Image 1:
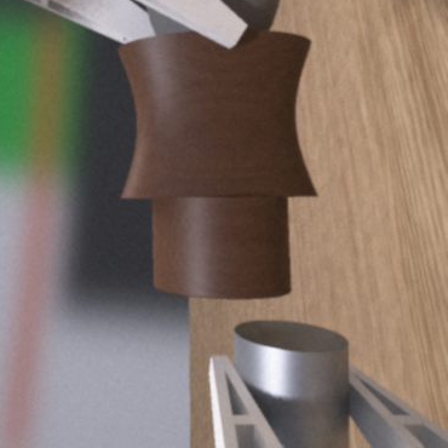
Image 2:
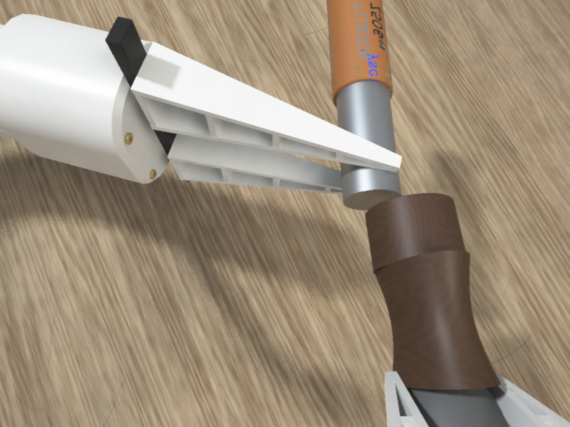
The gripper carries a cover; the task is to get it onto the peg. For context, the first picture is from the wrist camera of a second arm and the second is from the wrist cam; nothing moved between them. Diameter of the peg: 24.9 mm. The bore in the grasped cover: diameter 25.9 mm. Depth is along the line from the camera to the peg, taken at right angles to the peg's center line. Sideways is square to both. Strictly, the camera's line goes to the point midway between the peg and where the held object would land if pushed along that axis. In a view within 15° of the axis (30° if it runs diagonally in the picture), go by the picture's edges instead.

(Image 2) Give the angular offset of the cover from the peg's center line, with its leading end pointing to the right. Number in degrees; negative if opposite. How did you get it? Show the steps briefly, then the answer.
Leading end at (407, 209)
50 mm back along its center line: (433, 341)
If it were straight, that would be at (424, 341)
The difference has a component of 8.9 px to the right
At about 3.0 px/mm, that's 8.9 / 3.0 = 3.0 mm
Its tail end leans asin(3.0 / 50) = 3° that way, so its leading end points to the left
Answer: -3
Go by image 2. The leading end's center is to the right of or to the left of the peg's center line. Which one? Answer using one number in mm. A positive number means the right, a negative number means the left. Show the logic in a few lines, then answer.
Leading end at (407, 209), peg at (372, 200)
Gap along the axis ≈ 8.9 mm
Pushed straight on, it lands at (405, 188)
Its miss has a component of 34.5 px to the right
Scale that way ≈ 2.48 px/mm
Offset = 34.5 / 2.48 = 13.9 mm
Answer: +13.9
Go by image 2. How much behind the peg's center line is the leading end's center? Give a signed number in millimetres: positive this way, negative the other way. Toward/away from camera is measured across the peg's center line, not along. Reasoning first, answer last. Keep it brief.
Image 2: leading end at (407, 209), peg at (372, 200)
Image 1: leading end at (220, 287), peg at (289, 334)
Let g be the gap along the axis, d the offset away from image 2's camera, and s the offset to the right in image 2
s ≈ 13.9 mm
In image 2 it looks 4.9 mm out along the axis: 0.94 g + 0.35 d - 0.01 s = 4.9
In image 1 it looks -16.2 mm across the axis (right is positive): 0.74 d - 0.67 s = -16.2
Solving: g = 8.8 mm, d = -9.3 mm
Answer: -9.3
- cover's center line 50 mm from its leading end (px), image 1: (214, 97)
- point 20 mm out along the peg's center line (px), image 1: (288, 251)
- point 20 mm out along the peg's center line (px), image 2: (376, 245)
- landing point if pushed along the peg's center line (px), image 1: (220, 322)
